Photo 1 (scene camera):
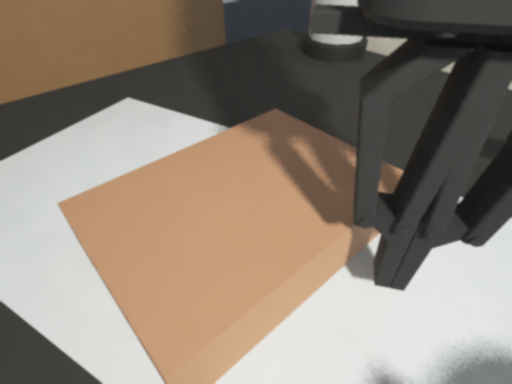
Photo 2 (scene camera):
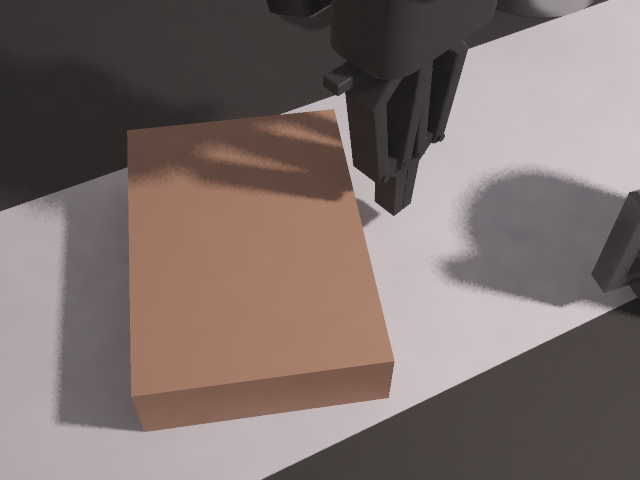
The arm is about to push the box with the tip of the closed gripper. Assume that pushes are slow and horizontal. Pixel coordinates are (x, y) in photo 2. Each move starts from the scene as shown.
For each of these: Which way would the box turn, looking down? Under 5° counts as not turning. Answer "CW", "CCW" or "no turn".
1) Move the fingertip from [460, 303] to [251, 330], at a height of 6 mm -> CW
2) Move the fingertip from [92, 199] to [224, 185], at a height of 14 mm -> CW
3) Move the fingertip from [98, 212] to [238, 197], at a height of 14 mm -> CW
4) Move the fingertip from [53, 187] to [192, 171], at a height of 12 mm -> CW
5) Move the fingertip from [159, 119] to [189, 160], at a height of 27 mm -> no turn
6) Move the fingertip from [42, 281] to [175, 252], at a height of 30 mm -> no turn
